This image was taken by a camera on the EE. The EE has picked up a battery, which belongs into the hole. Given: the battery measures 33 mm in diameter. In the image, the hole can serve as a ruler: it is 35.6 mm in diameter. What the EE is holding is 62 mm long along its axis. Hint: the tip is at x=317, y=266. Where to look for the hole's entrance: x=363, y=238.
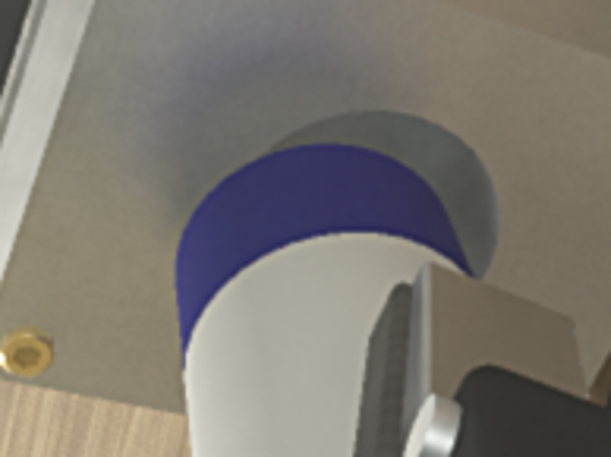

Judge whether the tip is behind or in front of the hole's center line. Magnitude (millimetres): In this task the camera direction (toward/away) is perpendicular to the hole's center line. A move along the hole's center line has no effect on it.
5 mm in front
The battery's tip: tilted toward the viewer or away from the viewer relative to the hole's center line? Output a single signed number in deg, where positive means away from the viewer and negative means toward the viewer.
0.1
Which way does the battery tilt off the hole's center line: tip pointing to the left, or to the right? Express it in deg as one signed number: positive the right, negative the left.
0.9
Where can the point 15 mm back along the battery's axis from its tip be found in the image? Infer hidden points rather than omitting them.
x=336, y=340
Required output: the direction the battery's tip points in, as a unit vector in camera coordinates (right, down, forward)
[-0.22, -0.52, 0.82]
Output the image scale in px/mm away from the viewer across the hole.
6.7
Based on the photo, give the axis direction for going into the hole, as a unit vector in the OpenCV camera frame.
[-0.24, -0.51, 0.82]
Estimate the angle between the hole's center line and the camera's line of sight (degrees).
32.9
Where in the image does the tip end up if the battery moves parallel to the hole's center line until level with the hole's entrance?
x=304, y=221
